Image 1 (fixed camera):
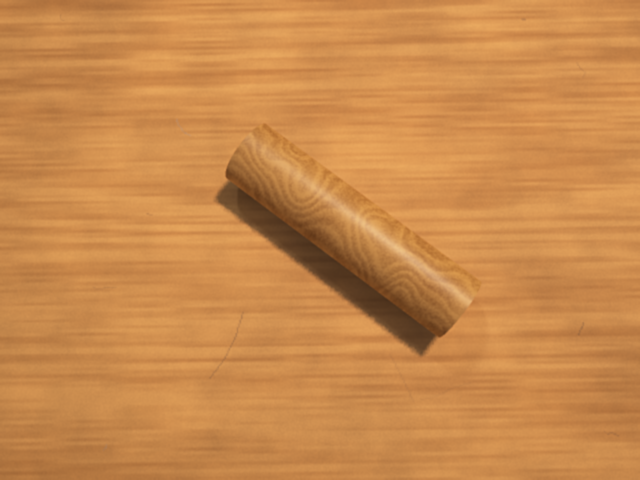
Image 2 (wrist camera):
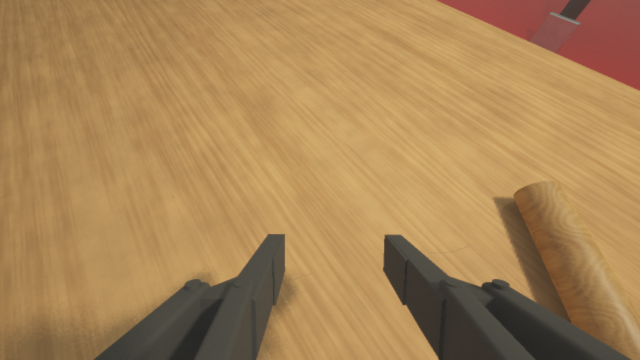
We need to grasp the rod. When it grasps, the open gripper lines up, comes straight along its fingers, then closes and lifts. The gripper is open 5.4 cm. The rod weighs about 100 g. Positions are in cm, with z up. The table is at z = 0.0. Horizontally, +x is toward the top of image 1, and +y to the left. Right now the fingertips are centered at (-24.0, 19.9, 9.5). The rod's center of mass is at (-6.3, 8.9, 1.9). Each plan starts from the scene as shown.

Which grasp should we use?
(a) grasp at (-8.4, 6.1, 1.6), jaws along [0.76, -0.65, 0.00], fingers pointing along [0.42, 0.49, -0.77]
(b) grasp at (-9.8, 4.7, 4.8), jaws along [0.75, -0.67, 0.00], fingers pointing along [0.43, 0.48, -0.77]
(a)
